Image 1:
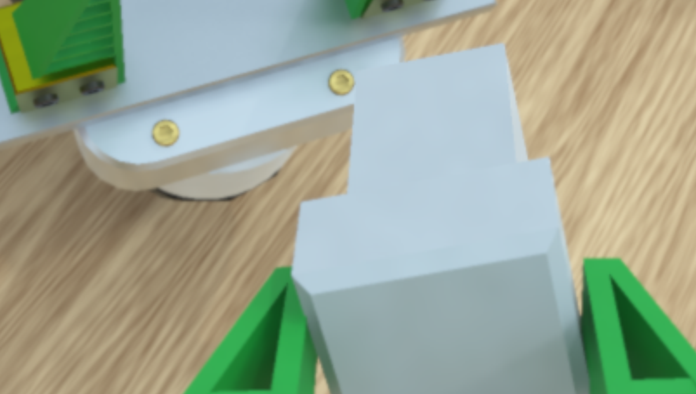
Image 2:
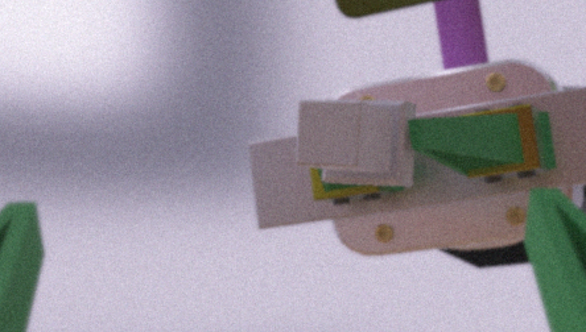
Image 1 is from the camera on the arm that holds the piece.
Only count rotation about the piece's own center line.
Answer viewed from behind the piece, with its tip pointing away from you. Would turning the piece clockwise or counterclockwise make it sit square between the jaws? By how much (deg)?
10° clockwise
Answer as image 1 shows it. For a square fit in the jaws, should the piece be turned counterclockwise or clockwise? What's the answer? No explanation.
Clockwise
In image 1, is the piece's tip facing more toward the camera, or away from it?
Away
